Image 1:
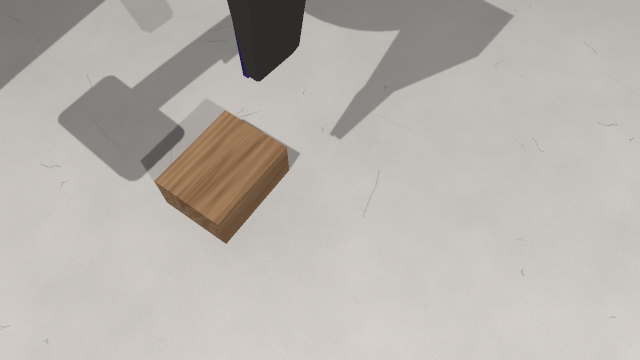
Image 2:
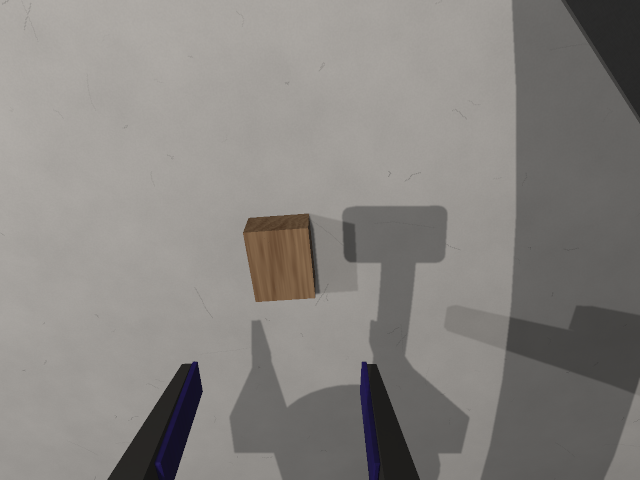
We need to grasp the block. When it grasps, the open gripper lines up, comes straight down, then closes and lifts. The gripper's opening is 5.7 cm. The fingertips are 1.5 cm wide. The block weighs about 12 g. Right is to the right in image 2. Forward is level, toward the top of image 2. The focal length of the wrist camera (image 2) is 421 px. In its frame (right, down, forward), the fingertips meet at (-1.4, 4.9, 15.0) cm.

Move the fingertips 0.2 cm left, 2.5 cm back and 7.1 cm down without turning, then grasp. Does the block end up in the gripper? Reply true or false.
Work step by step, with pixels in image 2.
Open fingertips: (237, 311) and (344, 312)
Their height above the table: 1.0 cm
Way in: clear.
Between the pads: nothing. They close 0.4 cm to the side of it.
Answer: false
